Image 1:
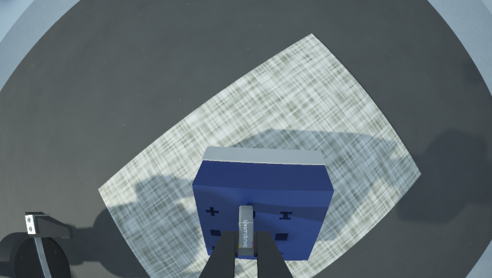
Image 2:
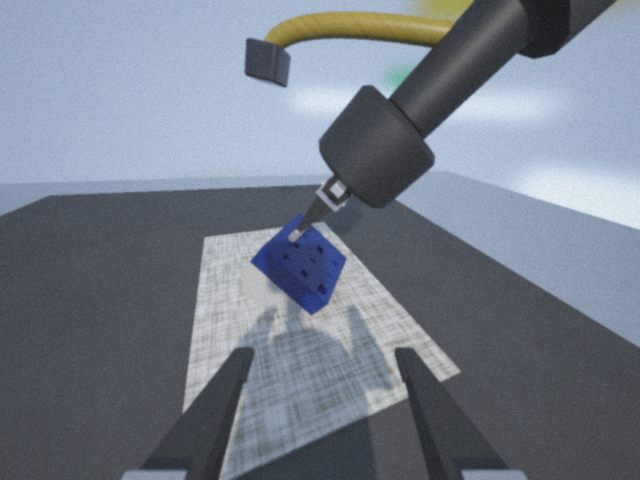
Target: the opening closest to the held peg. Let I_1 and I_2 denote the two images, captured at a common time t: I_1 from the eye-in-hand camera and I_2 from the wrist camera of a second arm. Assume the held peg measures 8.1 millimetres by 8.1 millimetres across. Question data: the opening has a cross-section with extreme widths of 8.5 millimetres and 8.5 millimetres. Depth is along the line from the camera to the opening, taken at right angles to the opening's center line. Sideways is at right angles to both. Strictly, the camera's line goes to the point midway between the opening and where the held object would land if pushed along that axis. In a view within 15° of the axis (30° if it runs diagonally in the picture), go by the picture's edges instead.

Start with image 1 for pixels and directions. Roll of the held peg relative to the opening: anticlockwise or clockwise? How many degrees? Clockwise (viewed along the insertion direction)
Unclear from this view: probably between 5 degrees clockwise and 24 degrees anticlockwise. I'd look again from closer, or from another side.
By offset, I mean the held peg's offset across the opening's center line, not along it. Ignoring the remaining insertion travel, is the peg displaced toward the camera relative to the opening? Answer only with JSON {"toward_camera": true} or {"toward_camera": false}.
{"toward_camera": true}
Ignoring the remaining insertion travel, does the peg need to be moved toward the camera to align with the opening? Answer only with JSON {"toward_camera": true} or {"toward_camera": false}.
{"toward_camera": false}
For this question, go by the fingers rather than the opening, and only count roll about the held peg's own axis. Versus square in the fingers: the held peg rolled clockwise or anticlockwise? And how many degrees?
Can't tell exactly from this view: somewhere between 5 degrees clockwise and 24 degrees anticlockwise. I'd look again from closer, or from another side.
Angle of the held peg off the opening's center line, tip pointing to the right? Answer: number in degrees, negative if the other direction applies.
-5
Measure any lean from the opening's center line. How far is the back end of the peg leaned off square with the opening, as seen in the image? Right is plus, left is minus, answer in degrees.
5°
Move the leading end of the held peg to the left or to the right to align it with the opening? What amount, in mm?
right, 2.0 mm
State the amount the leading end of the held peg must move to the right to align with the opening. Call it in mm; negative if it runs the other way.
2.0
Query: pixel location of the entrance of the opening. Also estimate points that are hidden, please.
(248, 214)
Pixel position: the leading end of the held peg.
(245, 209)
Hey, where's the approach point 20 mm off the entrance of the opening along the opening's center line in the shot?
(246, 239)
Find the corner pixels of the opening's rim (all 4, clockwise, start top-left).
(242, 209), (255, 210), (255, 218), (242, 218)
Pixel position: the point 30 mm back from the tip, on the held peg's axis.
(245, 251)
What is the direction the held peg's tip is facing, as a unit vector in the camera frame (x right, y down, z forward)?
[0.00, -0.49, 0.87]
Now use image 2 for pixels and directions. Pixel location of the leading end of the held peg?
(291, 238)
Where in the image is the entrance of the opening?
(296, 245)
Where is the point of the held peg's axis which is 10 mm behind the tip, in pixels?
(297, 233)
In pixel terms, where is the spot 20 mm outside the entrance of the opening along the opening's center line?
(307, 233)
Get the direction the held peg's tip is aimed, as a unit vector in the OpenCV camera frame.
[-0.66, 0.59, 0.46]
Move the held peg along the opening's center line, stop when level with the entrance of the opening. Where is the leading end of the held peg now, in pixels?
(290, 240)
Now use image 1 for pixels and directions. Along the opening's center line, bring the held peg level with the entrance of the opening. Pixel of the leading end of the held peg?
(246, 206)
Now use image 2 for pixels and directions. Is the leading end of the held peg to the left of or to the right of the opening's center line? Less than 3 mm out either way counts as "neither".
left
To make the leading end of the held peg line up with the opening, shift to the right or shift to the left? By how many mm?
right, 7.7 mm
